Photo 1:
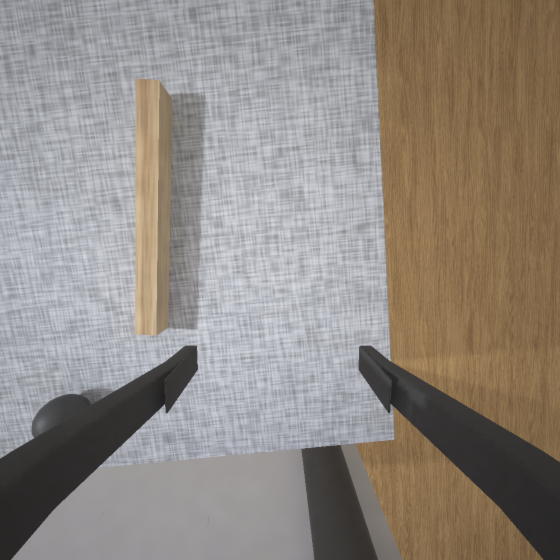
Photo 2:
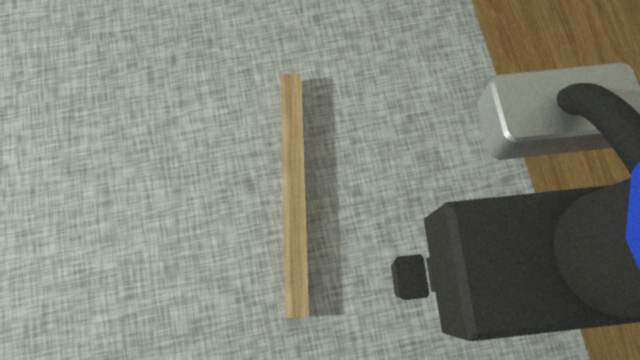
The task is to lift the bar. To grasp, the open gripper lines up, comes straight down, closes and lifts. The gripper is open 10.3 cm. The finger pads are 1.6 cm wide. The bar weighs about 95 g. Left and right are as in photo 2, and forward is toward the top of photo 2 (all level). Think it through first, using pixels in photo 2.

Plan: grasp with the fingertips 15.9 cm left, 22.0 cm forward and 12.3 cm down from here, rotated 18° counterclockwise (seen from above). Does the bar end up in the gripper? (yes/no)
Open fingertips: [242, 97] and [325, 64]
Their height above the table: 0.7 cm
Way in: clear.
The fingers overlap it by 2.1 cm from their tips.
They only catch its edge, so the first finger pushes it aside.
Answer: no
